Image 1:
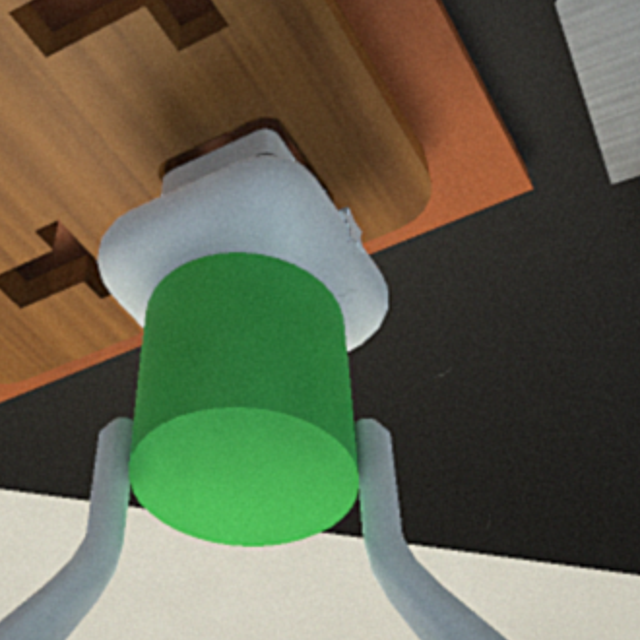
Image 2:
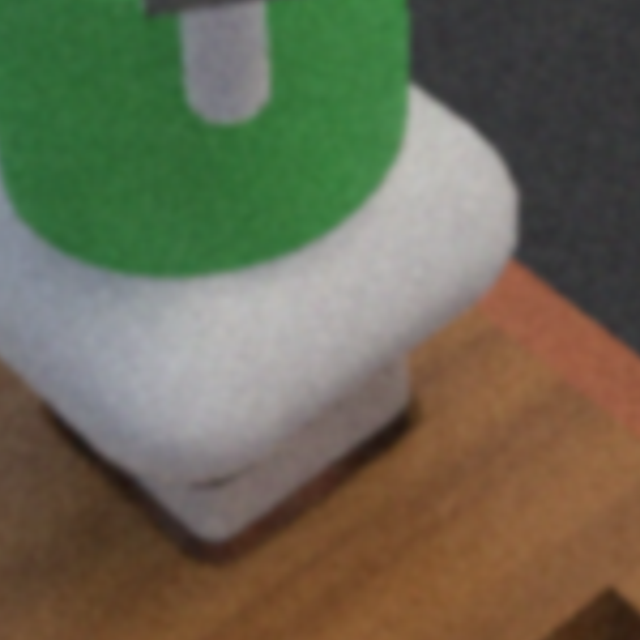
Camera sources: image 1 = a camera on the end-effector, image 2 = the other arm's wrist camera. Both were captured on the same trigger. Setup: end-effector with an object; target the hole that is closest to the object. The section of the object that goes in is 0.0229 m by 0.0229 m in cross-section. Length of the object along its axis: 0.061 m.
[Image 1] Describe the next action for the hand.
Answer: It's lined up and straight, so slide it straight in.
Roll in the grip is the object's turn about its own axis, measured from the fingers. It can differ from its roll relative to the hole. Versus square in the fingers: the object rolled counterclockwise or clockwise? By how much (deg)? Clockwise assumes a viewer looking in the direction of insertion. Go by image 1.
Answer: counterclockwise, 31°
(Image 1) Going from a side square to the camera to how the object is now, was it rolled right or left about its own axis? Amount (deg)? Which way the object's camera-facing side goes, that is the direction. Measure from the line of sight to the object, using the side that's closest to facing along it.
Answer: left, 31°
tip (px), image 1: (246, 192)
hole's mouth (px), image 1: (247, 187)
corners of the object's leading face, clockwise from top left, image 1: (162, 174), (269, 125), (328, 208), (226, 252)
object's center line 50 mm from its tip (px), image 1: (245, 418)
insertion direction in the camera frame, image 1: [-0.01, -0.66, 0.75]
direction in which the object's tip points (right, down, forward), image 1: [-0.01, -0.66, 0.75]
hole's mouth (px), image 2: (230, 409)
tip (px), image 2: (228, 399)
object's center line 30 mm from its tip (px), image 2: (205, 149)
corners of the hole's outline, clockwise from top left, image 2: (39, 404), (244, 265), (423, 414), (214, 569)
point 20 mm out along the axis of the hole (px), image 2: (216, 249)
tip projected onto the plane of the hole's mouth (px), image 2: (229, 409)
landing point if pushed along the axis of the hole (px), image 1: (246, 187)
